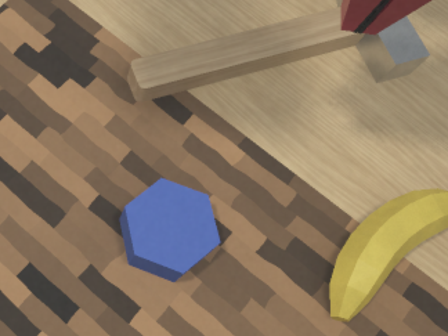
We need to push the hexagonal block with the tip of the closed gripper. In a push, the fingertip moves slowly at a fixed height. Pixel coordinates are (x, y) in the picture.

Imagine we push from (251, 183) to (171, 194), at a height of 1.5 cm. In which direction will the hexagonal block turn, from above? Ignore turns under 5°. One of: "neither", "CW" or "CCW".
CCW
